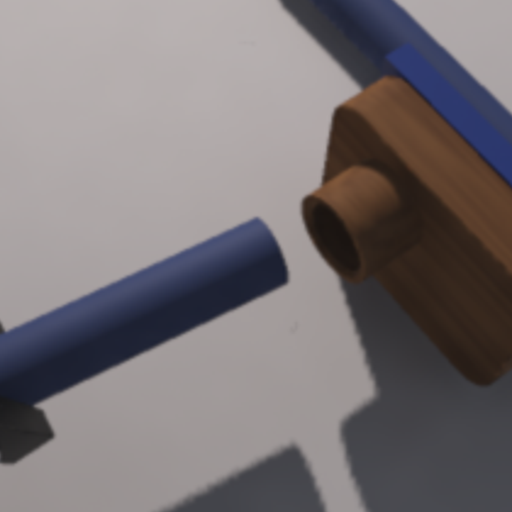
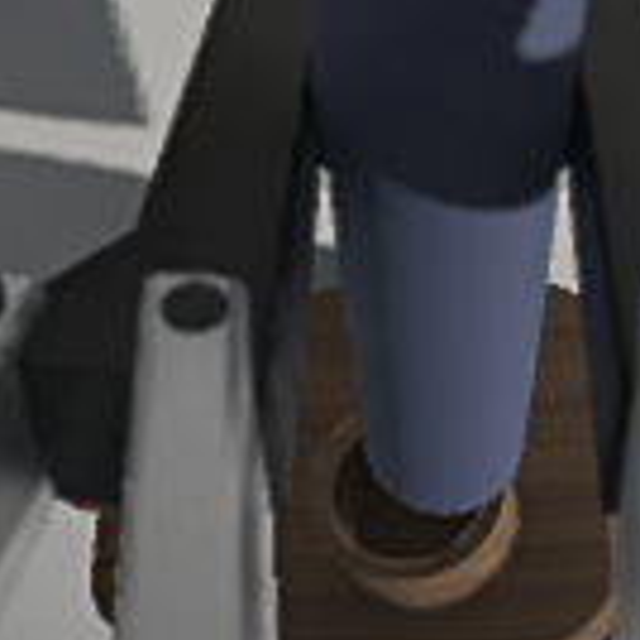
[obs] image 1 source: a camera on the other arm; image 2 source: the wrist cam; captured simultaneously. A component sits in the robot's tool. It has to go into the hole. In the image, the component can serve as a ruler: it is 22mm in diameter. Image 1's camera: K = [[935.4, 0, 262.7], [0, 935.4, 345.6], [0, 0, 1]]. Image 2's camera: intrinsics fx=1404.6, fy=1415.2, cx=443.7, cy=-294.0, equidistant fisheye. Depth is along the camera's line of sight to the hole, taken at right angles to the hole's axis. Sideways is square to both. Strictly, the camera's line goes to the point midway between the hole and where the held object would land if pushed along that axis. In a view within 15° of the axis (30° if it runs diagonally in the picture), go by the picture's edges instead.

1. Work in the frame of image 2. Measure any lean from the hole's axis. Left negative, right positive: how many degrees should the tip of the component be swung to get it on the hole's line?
7°
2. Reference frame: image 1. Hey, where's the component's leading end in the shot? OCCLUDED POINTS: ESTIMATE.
(270, 251)
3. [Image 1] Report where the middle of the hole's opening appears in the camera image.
(332, 240)
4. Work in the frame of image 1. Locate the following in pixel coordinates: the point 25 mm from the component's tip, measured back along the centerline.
(196, 286)
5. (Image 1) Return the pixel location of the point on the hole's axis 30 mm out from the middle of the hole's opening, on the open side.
(251, 293)
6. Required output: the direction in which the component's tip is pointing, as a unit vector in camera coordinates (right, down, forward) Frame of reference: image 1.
[0.88, -0.43, 0.22]
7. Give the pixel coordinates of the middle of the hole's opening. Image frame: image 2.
(404, 486)
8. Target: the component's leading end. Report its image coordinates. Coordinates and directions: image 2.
(444, 441)
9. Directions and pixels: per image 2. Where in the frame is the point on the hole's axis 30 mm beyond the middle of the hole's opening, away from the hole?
(367, 423)
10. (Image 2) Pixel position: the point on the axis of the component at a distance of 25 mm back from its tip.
(444, 379)
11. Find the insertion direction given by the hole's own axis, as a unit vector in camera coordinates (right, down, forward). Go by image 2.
[0.14, 0.74, 0.66]
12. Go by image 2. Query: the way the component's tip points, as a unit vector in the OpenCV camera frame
[0.00, 0.75, 0.66]
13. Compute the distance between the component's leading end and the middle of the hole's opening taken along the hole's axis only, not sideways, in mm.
16.7
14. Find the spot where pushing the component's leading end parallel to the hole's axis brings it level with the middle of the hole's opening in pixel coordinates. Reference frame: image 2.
(459, 475)
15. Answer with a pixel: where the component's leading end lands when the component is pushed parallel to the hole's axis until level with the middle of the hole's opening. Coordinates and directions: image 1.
(314, 223)
